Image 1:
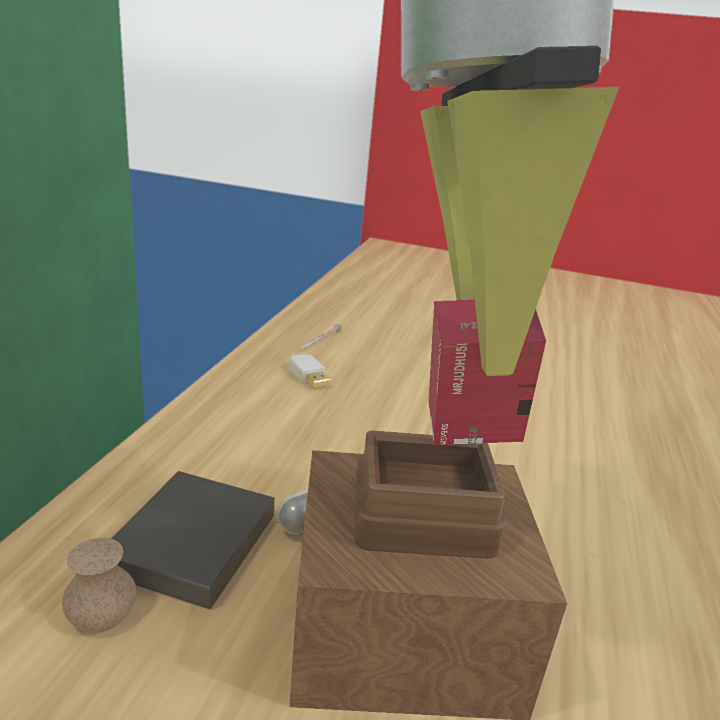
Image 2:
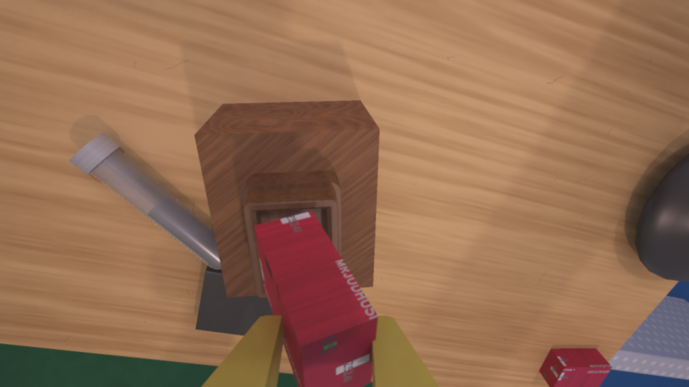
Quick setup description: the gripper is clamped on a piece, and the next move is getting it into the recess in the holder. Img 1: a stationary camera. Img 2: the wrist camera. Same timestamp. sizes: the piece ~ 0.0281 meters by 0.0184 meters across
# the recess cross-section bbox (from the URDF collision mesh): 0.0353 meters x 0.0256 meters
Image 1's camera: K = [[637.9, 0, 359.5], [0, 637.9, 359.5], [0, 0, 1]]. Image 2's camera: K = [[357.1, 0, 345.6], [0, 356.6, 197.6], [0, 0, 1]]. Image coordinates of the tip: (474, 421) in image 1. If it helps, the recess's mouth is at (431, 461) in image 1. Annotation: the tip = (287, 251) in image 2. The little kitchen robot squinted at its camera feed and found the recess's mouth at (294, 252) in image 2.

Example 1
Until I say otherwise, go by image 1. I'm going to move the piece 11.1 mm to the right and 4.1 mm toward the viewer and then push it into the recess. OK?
No. That move goes the wrong way. Swing the piece's back end 3° to the right and 20° away from the viewer, pivoting on its tip. Move the piece 11.1 mm to the left and 4.1 mm toward the viewer. Then slide it straight in.
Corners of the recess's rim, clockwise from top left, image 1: (377, 436), (477, 443), (491, 488), (380, 480)
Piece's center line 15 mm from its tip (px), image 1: (478, 389)
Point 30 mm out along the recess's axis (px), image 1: (445, 381)
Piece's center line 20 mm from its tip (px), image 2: (307, 295)
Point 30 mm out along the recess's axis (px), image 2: (292, 309)
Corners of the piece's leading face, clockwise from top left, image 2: (253, 225), (312, 210), (315, 273), (264, 289)
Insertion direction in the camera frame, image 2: [-0.10, -0.45, 0.88]
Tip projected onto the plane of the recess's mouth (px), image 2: (289, 226)
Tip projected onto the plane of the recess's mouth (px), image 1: (466, 461)
